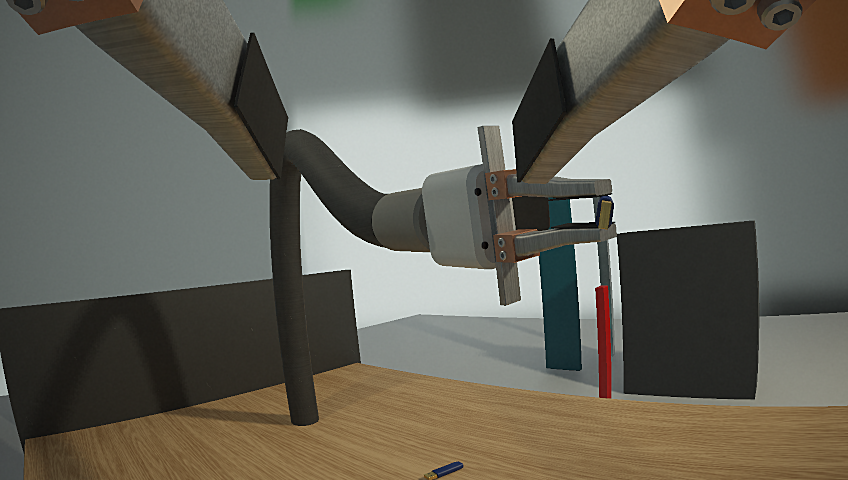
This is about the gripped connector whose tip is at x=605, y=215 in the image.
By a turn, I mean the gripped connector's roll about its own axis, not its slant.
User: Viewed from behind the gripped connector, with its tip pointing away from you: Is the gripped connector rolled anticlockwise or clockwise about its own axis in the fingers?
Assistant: anticlockwise

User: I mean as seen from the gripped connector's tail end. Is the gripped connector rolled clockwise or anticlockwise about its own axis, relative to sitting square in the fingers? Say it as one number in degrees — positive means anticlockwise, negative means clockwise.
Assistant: 14

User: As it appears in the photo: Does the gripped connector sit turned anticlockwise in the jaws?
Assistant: no

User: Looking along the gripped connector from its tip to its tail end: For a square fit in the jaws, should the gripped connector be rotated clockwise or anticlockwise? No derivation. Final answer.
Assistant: anticlockwise
